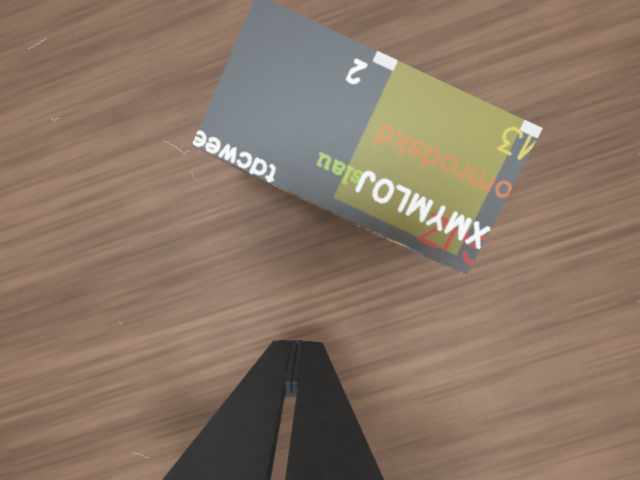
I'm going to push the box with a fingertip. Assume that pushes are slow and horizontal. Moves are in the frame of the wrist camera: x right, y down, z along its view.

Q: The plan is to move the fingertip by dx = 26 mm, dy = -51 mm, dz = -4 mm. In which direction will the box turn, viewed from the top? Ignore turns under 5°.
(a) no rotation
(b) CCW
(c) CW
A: b

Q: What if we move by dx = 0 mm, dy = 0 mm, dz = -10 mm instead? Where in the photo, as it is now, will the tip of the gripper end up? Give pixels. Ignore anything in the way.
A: (295, 356)
